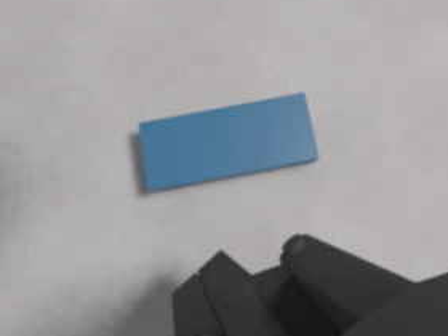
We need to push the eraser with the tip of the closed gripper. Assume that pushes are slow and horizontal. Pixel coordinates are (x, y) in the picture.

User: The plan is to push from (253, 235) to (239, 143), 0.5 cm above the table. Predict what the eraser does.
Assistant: It slides, and turns counterclockwise by about 30° (seen from above).
